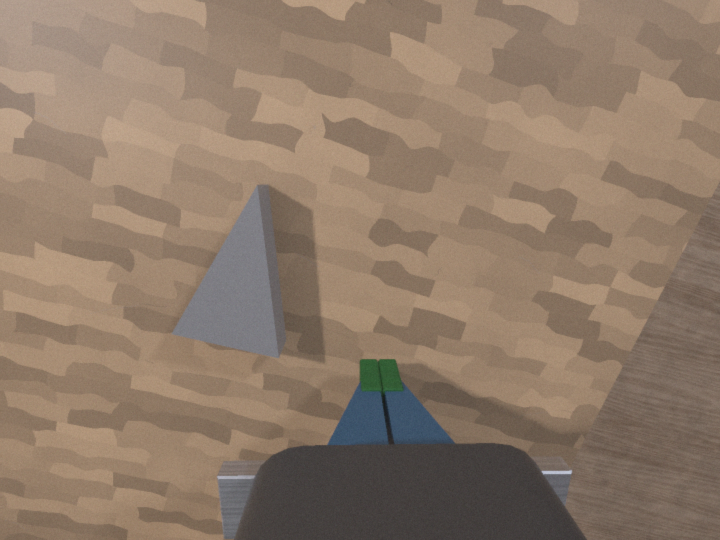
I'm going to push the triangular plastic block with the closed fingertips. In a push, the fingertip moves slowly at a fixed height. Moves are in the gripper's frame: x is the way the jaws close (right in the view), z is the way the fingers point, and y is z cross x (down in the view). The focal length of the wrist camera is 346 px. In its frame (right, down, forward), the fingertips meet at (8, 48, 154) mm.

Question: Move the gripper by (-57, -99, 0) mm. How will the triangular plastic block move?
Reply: It slides, and turns counterclockwise by about 15° (seen from above).

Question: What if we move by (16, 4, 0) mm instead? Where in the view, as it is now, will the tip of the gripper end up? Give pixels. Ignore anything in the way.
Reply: (413, 384)
